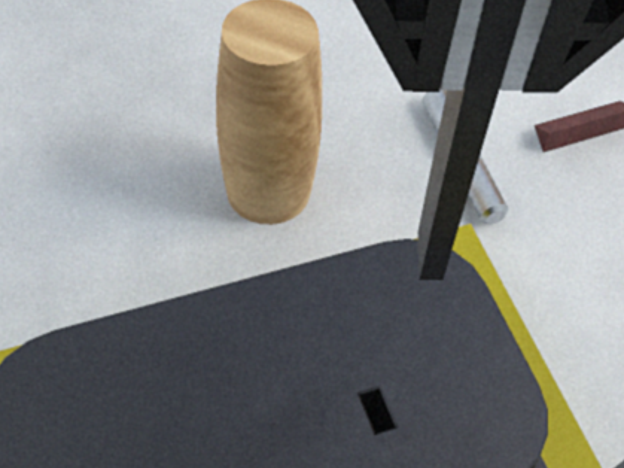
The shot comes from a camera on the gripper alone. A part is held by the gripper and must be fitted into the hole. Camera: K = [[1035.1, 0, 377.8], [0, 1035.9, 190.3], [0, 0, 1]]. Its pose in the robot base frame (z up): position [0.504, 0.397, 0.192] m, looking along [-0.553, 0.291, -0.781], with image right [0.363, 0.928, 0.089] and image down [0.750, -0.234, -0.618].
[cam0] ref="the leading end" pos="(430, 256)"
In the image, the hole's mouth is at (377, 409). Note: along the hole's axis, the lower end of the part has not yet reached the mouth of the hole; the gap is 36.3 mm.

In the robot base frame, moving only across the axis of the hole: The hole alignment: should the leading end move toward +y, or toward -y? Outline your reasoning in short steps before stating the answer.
Move to the right ≈ -3.1 mm, along [0.54, 0.84, 0.00]
Move away from the viewer ≈ -7.3 mm, along [-0.84, 0.54, 0.00]
y: -3.1 × 0.84 + -7.3 × 0.54 = -6.5 mm
Answer: -y
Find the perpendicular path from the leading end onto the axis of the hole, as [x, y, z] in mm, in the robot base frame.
[4.5, -6.5, 0.0]
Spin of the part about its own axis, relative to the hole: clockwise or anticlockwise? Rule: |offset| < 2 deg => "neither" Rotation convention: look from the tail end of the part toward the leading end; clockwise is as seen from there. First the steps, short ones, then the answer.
Across its leading end, its midline runs from (418, 256) to (441, 256)
Matched to the hole, that would run from (419, 260) to (441, 252)
So it's rolled about 19° clockwise
Answer: clockwise
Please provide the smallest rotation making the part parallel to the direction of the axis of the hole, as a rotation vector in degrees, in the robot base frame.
[-7, -11, 0]
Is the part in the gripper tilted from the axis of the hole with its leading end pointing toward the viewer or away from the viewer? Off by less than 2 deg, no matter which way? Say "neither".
away
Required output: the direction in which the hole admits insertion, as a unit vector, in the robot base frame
[0.00, 0.00, -1.00]
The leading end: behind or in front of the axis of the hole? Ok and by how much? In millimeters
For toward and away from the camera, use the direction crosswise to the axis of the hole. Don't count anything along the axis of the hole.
7.3 mm behind
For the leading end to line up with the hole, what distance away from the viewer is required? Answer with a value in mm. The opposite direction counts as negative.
-7.3
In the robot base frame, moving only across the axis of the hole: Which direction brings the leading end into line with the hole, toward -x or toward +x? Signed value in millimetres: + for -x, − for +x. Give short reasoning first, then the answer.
Move to the right ≈ -3.1 mm, along [0.54, 0.84, 0.00]
Move away from the viewer ≈ -7.3 mm, along [-0.84, 0.54, 0.00]
x: -3.1 × 0.54 + -7.3 × -0.84 = 4.5 mm
Answer: -4.5
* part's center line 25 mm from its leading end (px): (448, 181)
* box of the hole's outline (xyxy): [359, 387, 396, 433]
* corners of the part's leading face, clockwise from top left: (417, 232), (440, 232), (443, 280), (419, 280)
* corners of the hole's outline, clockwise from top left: (359, 393), (379, 387), (396, 426), (375, 433)
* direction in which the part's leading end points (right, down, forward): [-0.05, 0.43, 0.90]
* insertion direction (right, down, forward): [-0.09, 0.62, 0.78]
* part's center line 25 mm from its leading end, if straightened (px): (455, 143)
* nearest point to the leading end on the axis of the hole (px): (400, 293)
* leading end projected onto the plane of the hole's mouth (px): (403, 376)
